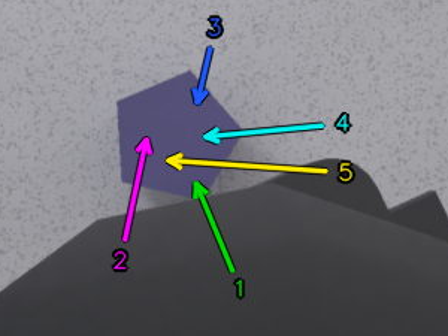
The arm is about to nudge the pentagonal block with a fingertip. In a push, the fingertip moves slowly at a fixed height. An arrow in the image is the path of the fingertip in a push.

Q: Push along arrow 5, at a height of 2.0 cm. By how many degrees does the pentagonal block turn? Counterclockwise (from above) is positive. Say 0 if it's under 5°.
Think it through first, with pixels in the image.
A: The push goes from [325, 171] to [168, 160].
In the image, it goes mostly left.
The center of mass is at [177, 139].
The push's line passes below the center of mass.
Pushing left, below the center of mass, turns it clockwise.
Answer: -36
